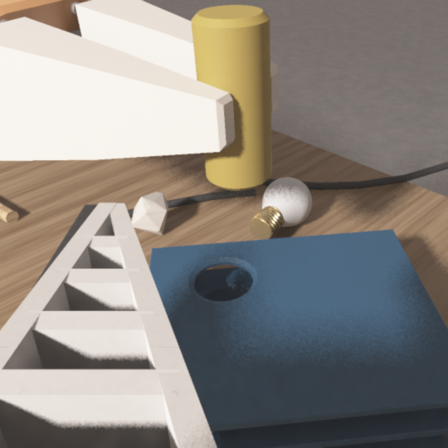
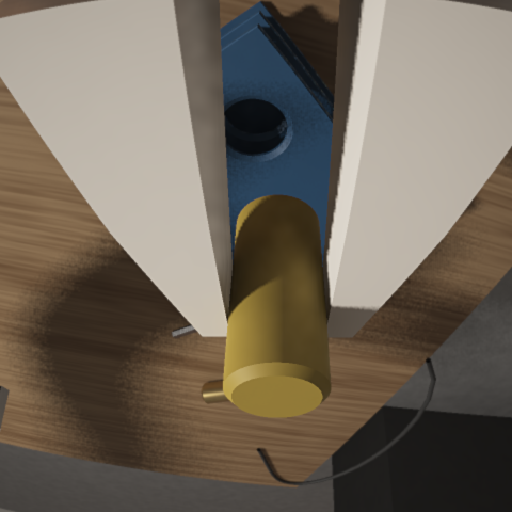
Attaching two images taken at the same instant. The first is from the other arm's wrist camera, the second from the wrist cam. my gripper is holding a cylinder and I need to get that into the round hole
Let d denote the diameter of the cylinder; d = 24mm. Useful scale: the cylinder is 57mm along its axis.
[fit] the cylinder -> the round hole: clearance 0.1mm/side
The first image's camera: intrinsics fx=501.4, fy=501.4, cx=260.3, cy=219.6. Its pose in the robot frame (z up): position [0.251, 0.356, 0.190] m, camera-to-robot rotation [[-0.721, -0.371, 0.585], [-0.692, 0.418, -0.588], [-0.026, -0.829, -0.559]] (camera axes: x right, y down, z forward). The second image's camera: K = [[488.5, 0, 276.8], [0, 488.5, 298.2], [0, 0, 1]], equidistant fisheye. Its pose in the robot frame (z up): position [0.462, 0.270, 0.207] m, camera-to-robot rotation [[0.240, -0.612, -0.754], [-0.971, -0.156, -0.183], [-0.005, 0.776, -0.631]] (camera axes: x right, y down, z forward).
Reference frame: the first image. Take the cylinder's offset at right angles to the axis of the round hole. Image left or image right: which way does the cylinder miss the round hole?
Image right
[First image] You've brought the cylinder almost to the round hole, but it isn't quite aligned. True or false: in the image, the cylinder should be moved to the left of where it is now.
True
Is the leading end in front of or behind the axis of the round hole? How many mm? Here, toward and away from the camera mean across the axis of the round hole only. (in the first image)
behind, 4.5 mm
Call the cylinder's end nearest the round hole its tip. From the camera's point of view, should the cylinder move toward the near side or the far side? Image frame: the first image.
Toward the near side.
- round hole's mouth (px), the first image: (223, 278)
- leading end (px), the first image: (239, 176)
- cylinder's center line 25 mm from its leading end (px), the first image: (235, 111)
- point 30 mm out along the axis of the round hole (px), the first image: (217, 216)
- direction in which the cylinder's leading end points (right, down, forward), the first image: [0.03, 0.83, 0.56]
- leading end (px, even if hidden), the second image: (278, 222)
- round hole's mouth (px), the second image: (253, 130)
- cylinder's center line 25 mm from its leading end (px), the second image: (277, 287)
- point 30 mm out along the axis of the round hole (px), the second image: (249, 180)
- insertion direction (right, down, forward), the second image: [0.01, -0.78, 0.63]
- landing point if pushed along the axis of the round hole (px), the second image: (278, 141)
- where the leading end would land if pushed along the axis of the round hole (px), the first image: (244, 269)
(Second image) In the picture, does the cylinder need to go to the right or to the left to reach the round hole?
It needs to go to the left.
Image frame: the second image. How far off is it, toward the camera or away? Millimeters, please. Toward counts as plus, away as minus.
-4.3 mm
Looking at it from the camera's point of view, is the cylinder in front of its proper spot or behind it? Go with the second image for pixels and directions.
behind
